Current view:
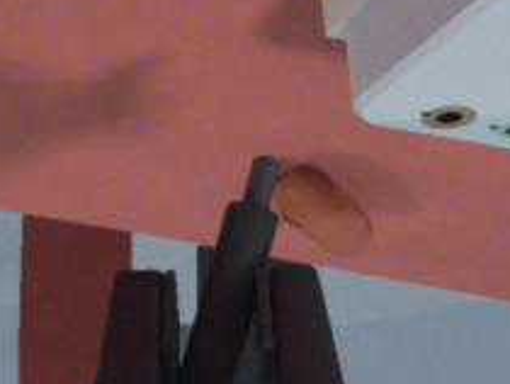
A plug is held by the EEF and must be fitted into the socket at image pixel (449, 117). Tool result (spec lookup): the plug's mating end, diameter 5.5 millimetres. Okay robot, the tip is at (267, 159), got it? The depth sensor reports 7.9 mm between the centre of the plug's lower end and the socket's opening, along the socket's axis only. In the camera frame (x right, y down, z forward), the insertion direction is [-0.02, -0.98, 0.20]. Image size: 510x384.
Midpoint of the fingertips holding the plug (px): (216, 297)
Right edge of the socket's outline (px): (463, 116)
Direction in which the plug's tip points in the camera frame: [0.27, -0.94, 0.18]
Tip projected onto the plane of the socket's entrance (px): (266, 122)
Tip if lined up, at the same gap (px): (453, 154)

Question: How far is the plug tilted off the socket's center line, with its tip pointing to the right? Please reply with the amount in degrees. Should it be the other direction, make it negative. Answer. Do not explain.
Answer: 17

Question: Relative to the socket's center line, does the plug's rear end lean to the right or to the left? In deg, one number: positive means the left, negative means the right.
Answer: 17

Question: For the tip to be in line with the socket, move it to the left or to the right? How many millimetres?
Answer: 36.6 mm right

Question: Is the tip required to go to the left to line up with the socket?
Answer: No
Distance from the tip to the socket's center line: 36.9 mm
